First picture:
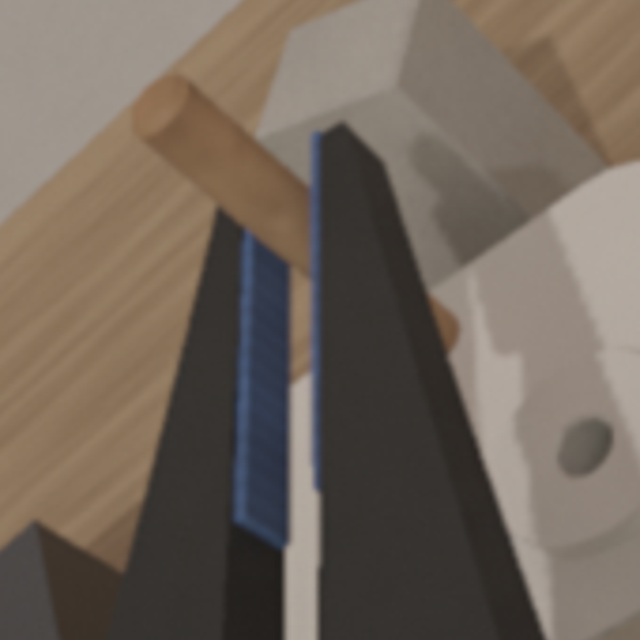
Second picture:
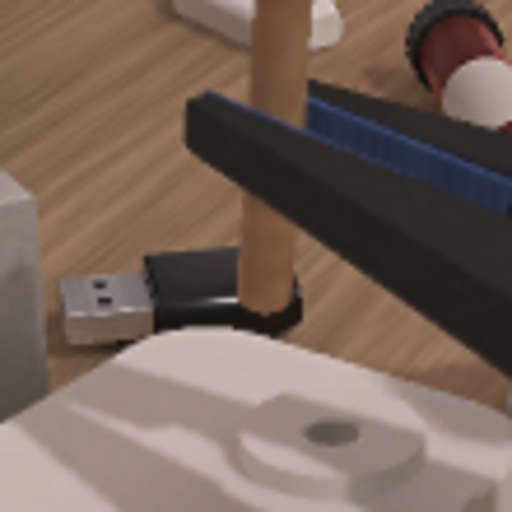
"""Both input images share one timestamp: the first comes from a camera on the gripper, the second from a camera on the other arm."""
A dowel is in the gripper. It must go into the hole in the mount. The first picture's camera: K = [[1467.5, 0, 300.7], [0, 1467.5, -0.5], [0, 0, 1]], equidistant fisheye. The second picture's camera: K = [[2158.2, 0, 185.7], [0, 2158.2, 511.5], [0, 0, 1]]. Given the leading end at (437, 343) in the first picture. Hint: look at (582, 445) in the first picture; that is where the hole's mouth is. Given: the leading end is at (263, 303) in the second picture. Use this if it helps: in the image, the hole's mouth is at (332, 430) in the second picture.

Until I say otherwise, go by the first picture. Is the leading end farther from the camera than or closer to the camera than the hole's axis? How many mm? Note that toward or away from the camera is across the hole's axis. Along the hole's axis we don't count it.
farther, 6.9 mm
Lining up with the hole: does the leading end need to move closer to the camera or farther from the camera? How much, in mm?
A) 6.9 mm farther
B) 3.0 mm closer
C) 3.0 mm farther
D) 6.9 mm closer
D
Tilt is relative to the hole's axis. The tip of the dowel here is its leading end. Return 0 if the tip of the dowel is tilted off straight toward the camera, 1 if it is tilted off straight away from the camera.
1
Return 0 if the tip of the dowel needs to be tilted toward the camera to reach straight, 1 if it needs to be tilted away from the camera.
0
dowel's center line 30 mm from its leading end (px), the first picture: (208, 148)
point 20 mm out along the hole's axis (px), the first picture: (448, 332)
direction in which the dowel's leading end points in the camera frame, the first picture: [0.61, 0.61, 0.50]
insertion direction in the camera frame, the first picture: [0.65, 0.63, 0.44]
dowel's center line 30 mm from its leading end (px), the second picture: (282, 16)
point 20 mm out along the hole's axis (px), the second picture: (333, 254)
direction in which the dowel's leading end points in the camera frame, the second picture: [-0.04, 0.85, 0.53]
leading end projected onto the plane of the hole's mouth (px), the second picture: (265, 430)
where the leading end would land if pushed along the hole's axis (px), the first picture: (532, 421)
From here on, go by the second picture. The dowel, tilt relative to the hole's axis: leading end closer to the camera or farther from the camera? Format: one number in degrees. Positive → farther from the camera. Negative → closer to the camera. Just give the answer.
1
